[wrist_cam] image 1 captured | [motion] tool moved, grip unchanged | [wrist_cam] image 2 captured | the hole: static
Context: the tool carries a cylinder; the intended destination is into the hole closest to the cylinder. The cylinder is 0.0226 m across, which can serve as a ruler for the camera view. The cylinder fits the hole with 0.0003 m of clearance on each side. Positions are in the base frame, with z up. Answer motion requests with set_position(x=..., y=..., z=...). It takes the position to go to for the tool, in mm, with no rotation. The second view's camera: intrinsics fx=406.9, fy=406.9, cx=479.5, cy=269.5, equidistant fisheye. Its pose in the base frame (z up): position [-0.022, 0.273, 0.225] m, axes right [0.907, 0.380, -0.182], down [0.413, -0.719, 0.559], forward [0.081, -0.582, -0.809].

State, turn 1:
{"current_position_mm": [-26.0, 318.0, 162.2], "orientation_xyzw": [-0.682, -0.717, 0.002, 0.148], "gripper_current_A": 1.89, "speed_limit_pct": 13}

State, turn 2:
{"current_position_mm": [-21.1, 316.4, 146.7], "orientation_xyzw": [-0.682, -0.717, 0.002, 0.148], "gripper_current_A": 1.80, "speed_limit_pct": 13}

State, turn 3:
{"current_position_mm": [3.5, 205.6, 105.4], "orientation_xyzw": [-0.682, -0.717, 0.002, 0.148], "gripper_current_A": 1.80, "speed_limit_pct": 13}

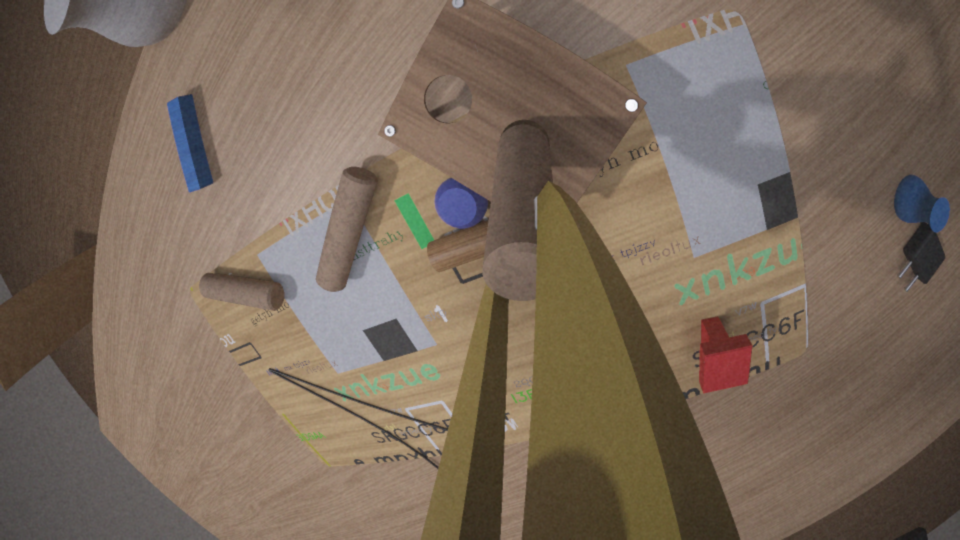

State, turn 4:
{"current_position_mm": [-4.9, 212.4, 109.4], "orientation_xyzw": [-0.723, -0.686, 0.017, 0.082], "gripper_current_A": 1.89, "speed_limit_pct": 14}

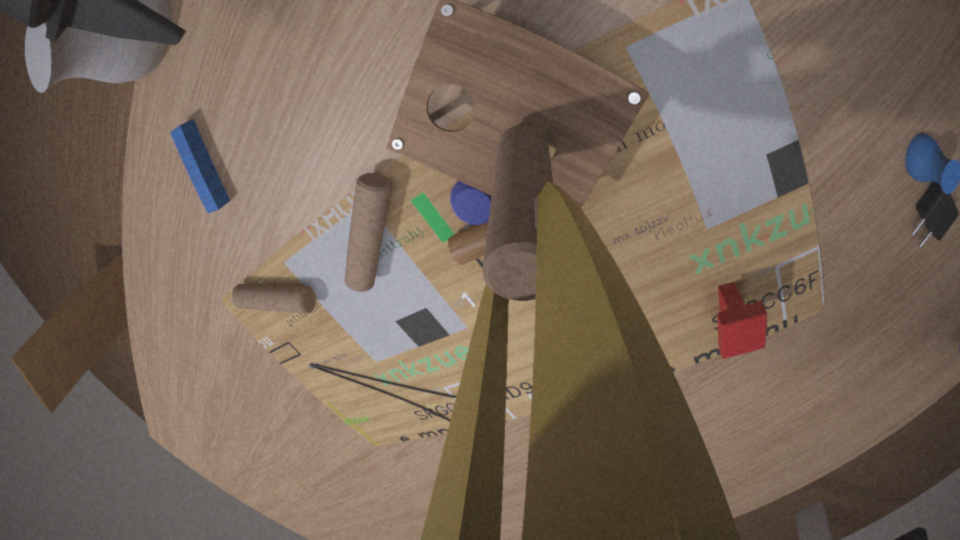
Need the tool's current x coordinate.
-4.9 mm
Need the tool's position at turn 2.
[-21.1, 316.4, 146.7]
